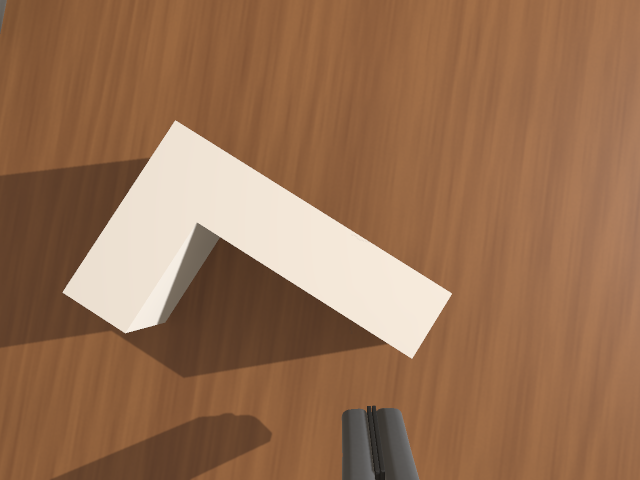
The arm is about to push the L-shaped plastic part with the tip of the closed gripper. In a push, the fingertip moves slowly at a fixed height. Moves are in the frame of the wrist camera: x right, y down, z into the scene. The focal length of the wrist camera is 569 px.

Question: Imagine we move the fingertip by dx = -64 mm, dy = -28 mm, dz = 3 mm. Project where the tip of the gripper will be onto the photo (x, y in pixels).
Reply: (106, 301)

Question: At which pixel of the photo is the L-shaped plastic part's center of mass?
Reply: (254, 247)

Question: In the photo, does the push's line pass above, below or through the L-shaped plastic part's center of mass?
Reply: Below it

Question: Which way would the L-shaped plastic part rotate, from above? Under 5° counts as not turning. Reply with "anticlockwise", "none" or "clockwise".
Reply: clockwise

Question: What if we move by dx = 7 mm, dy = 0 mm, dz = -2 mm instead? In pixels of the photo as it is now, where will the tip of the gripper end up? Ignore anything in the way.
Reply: (404, 423)

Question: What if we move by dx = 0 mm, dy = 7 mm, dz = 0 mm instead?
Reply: (371, 449)

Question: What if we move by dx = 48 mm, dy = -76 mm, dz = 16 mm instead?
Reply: (545, 112)
